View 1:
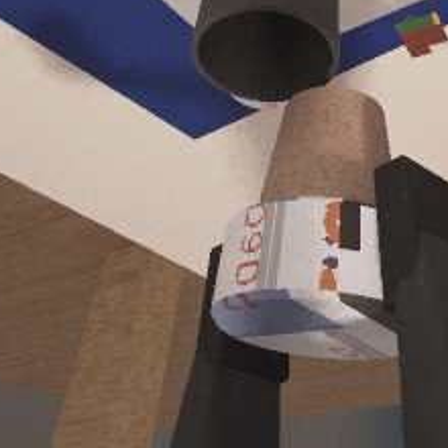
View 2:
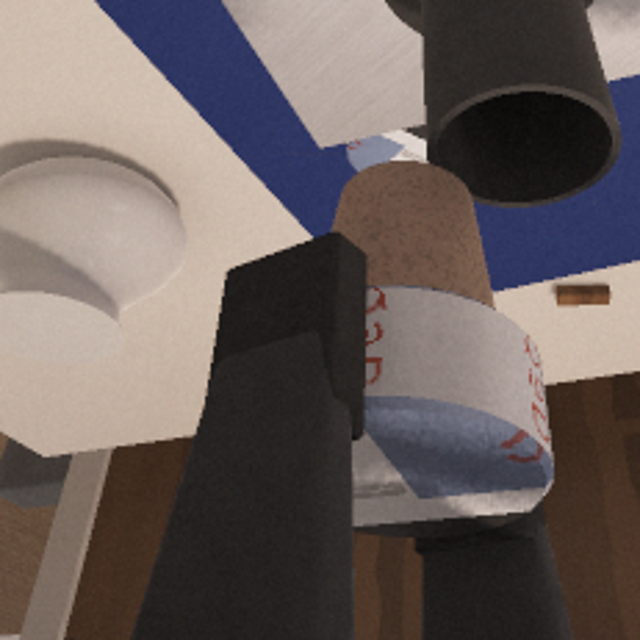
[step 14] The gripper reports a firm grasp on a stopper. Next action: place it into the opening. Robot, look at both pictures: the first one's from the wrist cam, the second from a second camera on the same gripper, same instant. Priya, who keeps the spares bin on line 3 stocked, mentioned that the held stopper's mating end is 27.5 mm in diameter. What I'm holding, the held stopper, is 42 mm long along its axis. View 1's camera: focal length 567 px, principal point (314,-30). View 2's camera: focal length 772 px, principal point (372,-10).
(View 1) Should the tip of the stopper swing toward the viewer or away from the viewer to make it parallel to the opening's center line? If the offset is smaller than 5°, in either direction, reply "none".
none
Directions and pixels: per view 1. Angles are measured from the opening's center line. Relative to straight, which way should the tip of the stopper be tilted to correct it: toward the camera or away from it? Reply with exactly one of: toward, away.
away
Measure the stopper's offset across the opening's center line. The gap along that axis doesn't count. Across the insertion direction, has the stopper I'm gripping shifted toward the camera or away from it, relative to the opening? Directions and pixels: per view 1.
It has shifted away from the camera.
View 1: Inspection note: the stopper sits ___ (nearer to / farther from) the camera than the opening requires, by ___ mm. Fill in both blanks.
Farther from, 15.1 mm
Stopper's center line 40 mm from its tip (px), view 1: (321,317)
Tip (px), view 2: (406,205)
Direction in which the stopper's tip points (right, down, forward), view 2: [0.06, -0.59, 0.81]
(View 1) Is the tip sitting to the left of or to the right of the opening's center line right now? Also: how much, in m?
Right, 0.0157 m
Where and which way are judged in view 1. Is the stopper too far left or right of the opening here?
right
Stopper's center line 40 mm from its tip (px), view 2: (399,460)
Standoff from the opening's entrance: 0.0029 m
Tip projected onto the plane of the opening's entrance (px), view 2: (406,190)
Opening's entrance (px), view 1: (265,57)
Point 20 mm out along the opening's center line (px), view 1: (255,142)
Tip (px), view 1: (334,115)
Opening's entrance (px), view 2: (523,151)
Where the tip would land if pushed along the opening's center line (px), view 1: (334,104)
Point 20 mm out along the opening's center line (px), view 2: (541,263)
